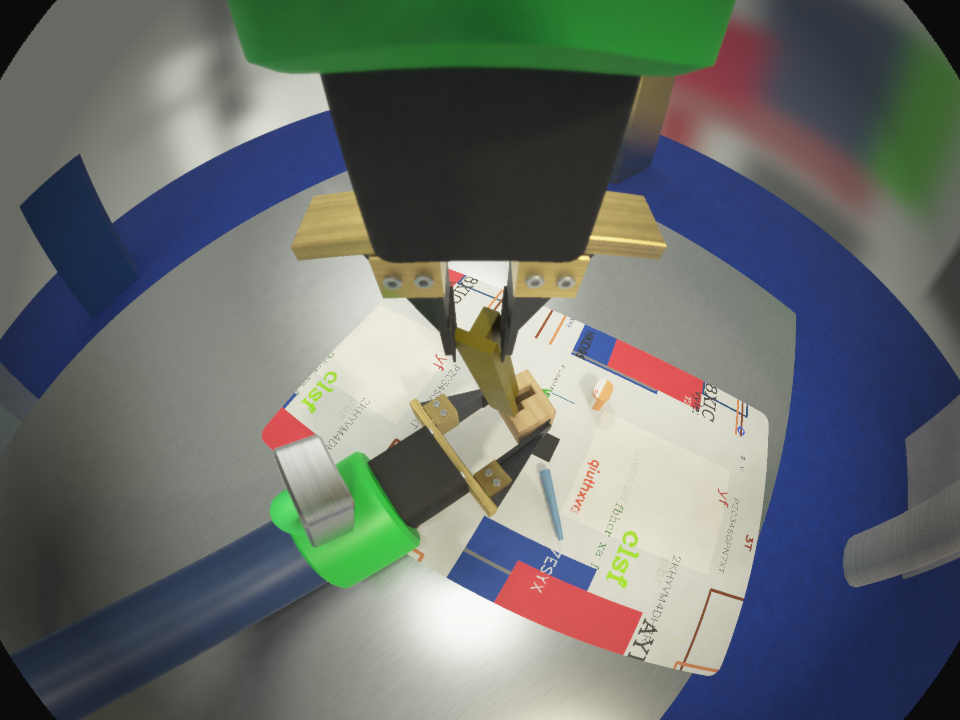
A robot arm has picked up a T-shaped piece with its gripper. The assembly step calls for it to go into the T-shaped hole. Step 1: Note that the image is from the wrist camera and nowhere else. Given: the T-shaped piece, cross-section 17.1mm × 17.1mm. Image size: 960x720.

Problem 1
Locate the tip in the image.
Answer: (508, 400)
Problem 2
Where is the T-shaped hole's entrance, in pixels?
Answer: (521, 394)
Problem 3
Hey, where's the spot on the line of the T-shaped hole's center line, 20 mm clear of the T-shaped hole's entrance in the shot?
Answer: (522, 380)
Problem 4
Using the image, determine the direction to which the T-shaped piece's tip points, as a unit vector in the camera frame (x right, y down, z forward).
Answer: [0.18, 0.38, 0.91]
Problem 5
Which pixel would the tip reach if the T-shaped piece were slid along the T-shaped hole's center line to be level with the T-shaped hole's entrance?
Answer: (508, 402)
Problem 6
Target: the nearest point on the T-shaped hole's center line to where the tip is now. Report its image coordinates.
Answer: (521, 392)
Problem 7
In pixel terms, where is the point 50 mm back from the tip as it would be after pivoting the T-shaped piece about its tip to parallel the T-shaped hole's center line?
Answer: (507, 361)
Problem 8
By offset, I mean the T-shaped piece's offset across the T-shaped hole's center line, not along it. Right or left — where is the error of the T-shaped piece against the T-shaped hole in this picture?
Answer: Left
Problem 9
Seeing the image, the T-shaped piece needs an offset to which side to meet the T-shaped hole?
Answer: The right
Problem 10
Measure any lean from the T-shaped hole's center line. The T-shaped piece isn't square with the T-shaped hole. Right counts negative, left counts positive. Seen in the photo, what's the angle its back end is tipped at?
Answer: 5°
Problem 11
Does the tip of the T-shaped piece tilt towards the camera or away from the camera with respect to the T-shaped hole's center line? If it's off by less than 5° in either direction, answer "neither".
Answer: away
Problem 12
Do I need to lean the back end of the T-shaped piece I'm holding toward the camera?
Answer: No.
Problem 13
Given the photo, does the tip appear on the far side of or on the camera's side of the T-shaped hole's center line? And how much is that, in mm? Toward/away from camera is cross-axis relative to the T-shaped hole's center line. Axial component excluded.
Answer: camera's side, 5.9 mm
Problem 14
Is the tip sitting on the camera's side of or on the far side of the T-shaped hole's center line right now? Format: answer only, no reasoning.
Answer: camera's side
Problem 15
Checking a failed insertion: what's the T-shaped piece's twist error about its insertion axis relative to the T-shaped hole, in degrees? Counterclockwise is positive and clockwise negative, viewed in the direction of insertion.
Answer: 33°
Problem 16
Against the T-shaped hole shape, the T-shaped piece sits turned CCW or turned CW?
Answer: CCW
